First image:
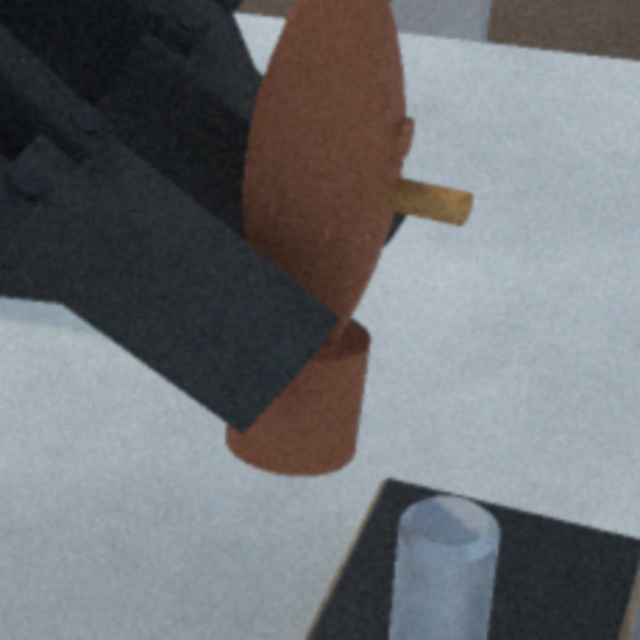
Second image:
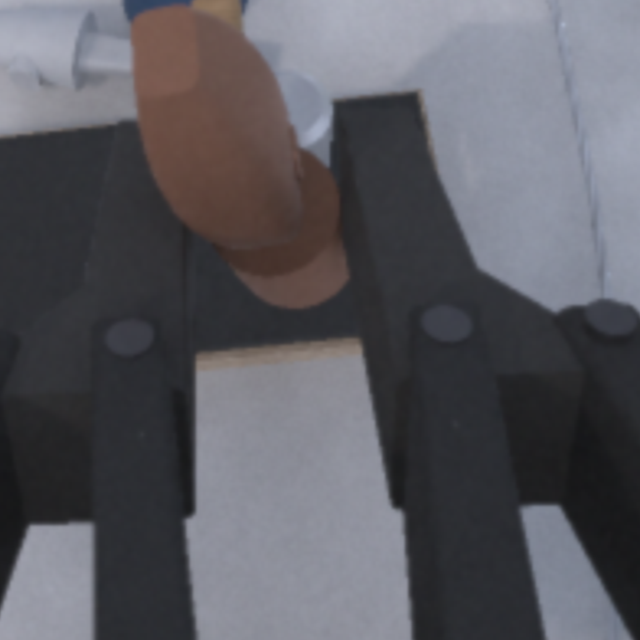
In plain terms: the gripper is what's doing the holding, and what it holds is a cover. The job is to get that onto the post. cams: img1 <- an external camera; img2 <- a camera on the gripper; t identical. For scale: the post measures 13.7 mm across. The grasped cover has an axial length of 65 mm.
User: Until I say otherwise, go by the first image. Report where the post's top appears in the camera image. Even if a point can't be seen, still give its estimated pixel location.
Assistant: (450,520)
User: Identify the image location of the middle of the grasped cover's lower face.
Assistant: (290,445)
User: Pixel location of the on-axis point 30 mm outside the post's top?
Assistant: (469,336)
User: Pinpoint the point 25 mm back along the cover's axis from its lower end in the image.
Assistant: (310,278)
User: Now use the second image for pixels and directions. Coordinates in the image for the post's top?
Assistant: (289,104)
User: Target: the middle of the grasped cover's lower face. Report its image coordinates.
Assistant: (296,244)
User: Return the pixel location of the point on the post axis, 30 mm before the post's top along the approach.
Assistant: (287,13)
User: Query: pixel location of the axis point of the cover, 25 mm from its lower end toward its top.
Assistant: (257,187)
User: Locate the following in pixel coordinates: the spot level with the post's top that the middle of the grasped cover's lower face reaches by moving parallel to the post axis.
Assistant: (296,253)
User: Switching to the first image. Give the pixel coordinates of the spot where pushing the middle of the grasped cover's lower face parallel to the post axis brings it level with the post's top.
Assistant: (289,471)
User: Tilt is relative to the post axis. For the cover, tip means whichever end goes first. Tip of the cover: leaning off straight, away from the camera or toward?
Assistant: Toward
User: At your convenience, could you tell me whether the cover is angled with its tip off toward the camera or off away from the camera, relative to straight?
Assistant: Toward
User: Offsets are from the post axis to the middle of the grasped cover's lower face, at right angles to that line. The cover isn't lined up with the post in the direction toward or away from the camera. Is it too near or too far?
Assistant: Too far
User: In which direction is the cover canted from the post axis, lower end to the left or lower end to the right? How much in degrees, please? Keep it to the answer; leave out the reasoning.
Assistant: 3.5° left
